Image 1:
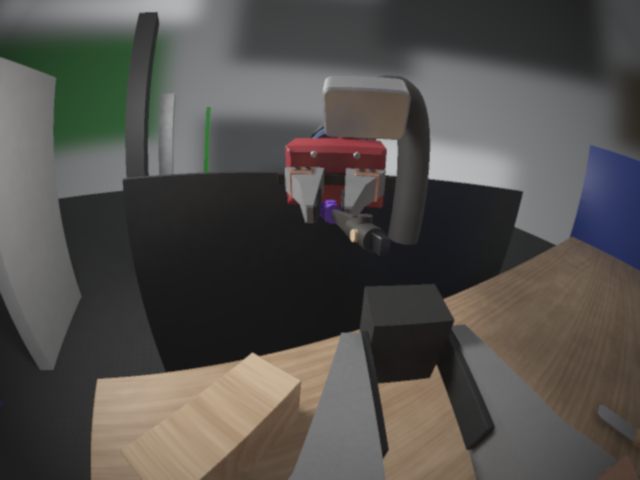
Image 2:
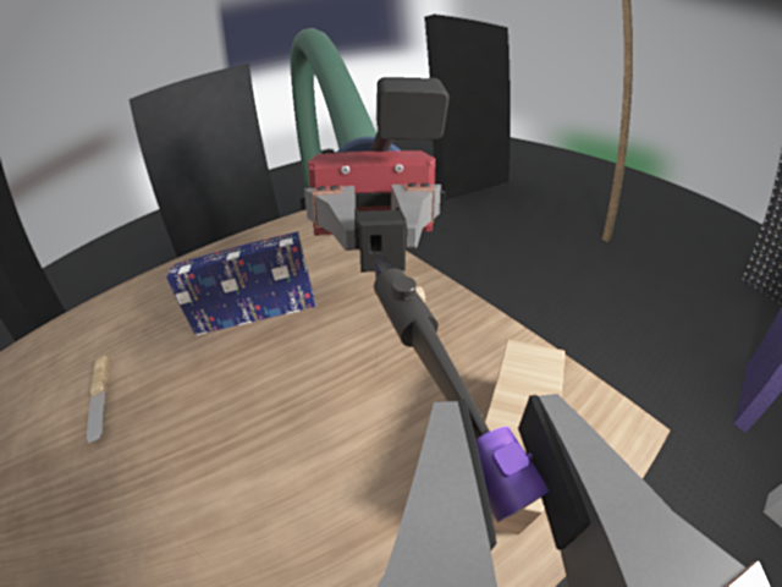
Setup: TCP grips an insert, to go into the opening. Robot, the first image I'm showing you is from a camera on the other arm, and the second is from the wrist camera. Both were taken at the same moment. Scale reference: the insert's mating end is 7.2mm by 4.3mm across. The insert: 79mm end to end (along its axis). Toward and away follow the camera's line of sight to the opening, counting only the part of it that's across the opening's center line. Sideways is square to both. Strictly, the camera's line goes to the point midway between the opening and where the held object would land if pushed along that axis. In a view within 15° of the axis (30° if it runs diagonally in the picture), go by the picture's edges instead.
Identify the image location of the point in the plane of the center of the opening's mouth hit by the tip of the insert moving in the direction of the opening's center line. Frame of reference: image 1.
(407, 297)
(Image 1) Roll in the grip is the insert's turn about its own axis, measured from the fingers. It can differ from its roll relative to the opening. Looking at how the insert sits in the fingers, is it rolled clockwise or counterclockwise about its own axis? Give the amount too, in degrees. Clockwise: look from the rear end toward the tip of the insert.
1 deg counterclockwise
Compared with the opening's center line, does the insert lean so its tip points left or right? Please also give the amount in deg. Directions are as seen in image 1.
17 deg right
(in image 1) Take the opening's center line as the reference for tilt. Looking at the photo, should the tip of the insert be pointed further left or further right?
It should be pointed further left.
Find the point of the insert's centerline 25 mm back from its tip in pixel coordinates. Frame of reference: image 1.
(359, 230)
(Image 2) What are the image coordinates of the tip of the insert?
(380, 267)
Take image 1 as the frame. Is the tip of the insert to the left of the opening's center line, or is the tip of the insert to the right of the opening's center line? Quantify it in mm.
2.0 mm right
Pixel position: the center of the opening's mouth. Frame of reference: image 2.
(375, 243)
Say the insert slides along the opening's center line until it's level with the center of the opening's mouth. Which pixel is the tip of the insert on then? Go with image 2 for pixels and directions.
(375, 234)
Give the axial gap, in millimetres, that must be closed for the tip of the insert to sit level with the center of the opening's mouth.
30.5 mm
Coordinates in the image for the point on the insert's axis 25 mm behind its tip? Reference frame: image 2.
(411, 318)
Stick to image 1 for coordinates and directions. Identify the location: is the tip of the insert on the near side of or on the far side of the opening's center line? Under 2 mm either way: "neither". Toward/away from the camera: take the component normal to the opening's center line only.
Near side
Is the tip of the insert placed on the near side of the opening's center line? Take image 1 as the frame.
Yes
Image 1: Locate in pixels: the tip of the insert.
(385, 247)
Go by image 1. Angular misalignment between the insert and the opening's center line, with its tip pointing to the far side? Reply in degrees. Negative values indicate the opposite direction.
-1
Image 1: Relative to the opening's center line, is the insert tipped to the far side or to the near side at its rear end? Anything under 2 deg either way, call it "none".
none
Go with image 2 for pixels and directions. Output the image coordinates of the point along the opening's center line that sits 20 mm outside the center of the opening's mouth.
(379, 264)
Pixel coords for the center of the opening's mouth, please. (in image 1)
(404, 308)
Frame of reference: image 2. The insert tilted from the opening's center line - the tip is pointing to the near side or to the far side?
Near side
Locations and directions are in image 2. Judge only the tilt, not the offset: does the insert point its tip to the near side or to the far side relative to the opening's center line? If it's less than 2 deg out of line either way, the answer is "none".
Near side
